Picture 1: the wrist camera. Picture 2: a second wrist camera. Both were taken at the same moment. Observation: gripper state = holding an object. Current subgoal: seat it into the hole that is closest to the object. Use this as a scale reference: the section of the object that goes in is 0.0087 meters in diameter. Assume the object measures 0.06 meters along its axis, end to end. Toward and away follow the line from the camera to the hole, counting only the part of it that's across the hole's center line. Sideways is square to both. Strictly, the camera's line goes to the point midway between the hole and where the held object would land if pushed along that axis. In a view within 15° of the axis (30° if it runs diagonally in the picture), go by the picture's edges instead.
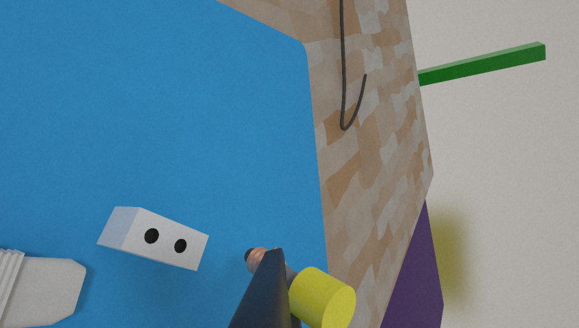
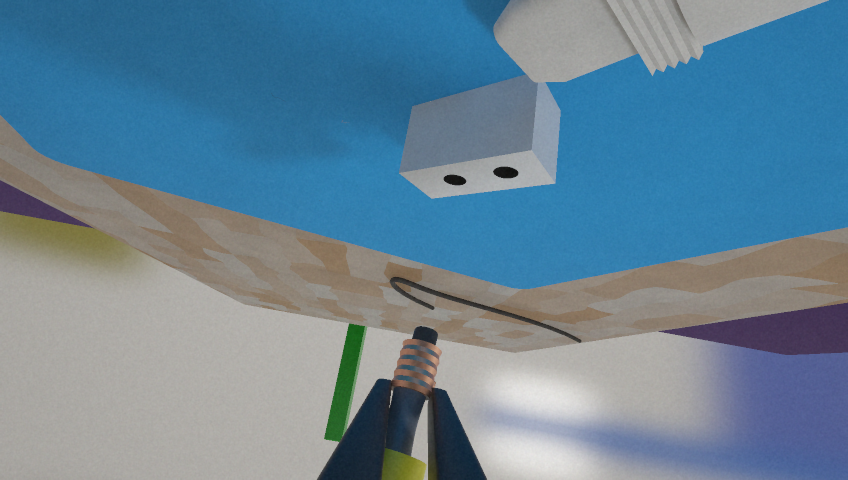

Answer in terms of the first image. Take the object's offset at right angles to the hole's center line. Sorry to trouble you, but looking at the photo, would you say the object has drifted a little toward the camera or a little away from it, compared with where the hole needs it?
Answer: away

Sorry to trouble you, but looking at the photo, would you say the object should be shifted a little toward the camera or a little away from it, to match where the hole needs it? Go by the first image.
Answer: toward

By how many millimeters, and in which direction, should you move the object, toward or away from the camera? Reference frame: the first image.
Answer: 2.9 mm toward the camera

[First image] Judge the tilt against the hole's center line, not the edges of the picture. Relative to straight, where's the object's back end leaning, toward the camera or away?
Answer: It's leaning toward the camera.

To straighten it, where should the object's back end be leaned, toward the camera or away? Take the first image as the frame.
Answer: It should be leaned away from the camera.

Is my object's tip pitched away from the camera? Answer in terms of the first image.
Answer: Yes.

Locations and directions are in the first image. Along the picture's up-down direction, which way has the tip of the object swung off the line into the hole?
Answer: Upward

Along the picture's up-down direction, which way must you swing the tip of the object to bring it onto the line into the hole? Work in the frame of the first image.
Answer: Downward

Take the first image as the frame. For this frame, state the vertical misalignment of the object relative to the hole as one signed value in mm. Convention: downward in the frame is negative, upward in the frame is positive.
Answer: +0.8 mm

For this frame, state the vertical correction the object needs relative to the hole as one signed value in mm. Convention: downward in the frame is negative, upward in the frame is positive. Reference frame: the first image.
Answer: -0.8 mm
